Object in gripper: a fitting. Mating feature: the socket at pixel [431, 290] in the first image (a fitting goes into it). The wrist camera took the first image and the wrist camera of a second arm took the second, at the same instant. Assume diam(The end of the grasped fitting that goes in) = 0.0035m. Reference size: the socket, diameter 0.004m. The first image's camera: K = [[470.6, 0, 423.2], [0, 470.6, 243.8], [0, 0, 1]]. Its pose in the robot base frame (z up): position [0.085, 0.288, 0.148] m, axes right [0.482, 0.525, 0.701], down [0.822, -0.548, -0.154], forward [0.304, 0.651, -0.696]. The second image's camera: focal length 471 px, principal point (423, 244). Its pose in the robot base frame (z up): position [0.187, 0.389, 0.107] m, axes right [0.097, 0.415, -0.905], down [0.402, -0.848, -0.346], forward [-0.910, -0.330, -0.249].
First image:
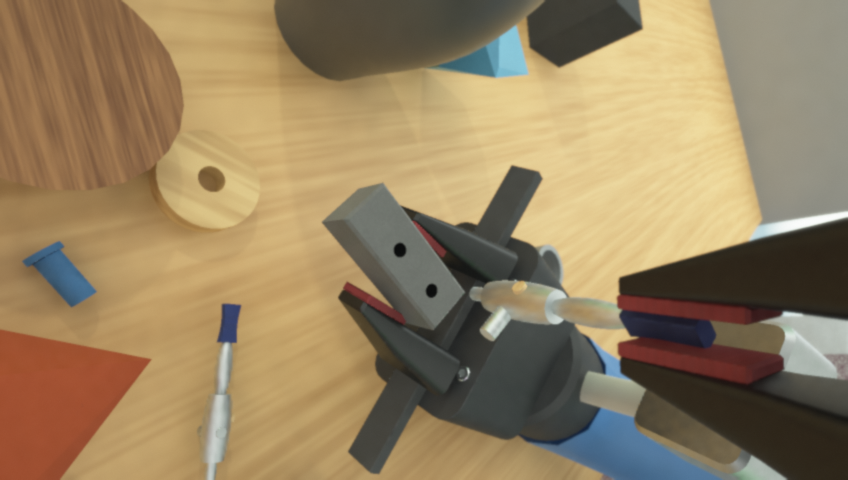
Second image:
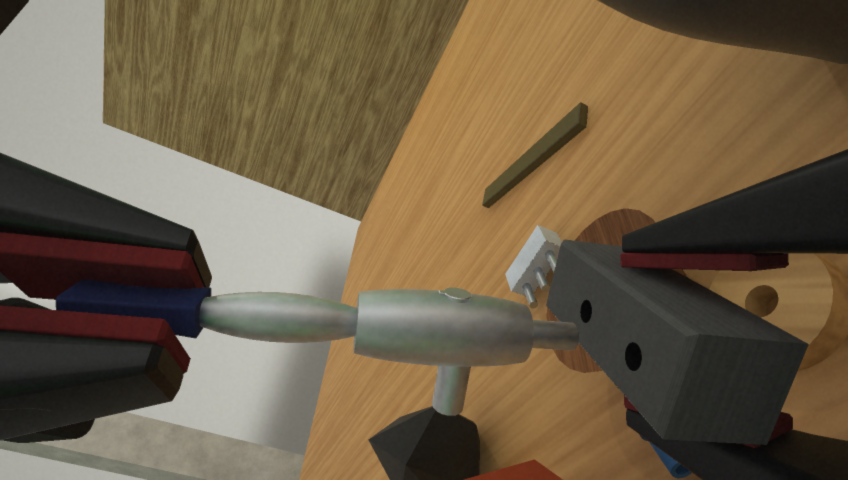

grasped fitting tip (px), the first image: (474, 293)
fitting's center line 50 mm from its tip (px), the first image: (660, 324)
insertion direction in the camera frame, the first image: [-0.54, 0.00, 0.84]
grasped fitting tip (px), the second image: (572, 336)
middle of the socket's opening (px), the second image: (633, 356)
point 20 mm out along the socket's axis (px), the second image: (497, 345)
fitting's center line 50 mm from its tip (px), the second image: (148, 308)
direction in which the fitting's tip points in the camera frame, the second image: [0.98, 0.09, 0.17]
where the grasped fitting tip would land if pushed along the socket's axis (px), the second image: (656, 343)
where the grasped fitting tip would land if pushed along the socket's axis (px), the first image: (448, 289)
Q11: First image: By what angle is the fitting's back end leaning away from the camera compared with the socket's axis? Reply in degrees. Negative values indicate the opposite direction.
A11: 0
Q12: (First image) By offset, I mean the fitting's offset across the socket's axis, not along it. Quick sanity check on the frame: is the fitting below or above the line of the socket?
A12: Above
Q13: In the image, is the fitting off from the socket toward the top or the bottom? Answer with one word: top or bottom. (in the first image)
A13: top
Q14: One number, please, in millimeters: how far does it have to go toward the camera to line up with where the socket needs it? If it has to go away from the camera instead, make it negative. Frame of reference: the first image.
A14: +5.4 mm
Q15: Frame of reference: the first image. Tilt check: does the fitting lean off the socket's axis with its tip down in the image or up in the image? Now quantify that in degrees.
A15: up, 1°
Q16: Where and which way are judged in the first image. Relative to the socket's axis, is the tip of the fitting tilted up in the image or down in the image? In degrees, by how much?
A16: up, 1°
